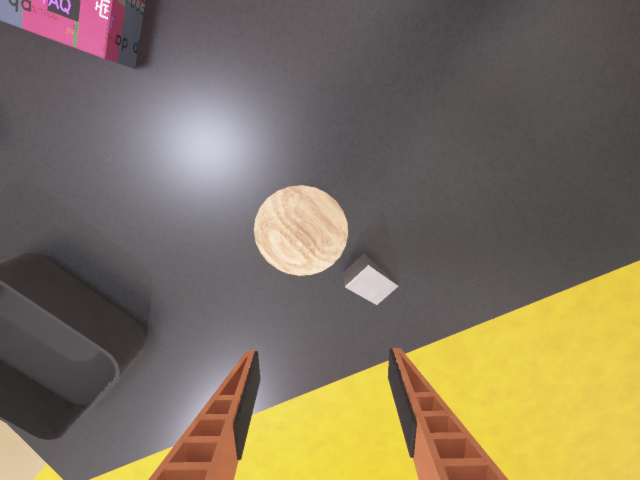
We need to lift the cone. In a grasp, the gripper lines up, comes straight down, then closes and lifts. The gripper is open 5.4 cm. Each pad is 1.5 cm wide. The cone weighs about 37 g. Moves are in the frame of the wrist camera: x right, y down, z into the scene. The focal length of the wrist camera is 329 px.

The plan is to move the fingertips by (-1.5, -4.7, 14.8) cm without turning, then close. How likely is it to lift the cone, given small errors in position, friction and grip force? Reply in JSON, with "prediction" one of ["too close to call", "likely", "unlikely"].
{"prediction": "unlikely"}
